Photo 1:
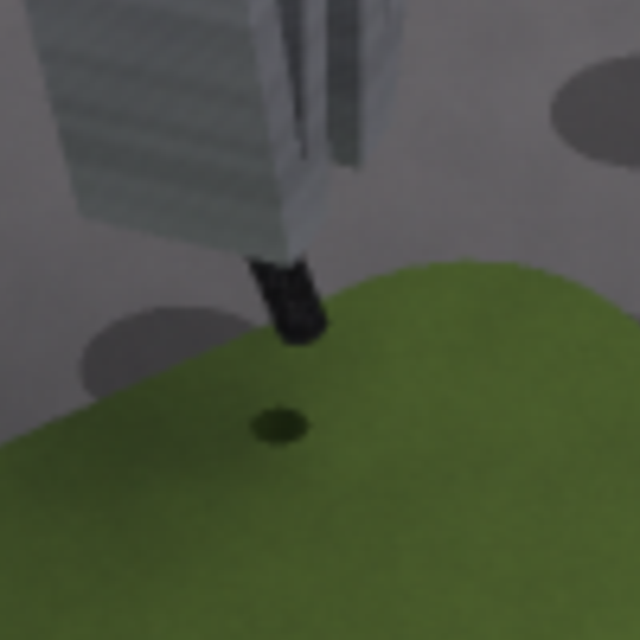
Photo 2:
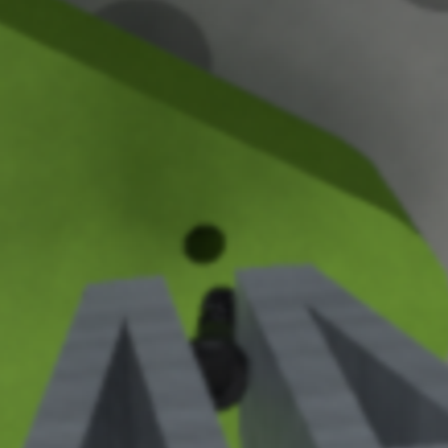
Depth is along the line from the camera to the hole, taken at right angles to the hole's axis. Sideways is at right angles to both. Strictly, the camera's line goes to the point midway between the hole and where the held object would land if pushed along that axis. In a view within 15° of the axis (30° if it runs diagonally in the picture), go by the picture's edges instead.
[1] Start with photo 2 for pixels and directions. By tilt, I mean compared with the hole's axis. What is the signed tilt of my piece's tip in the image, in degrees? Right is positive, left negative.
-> 7°

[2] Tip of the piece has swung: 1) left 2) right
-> 2

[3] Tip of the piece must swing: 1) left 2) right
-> 1

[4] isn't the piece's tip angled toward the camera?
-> no

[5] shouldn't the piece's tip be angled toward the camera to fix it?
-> yes

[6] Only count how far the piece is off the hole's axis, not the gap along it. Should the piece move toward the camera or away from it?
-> toward
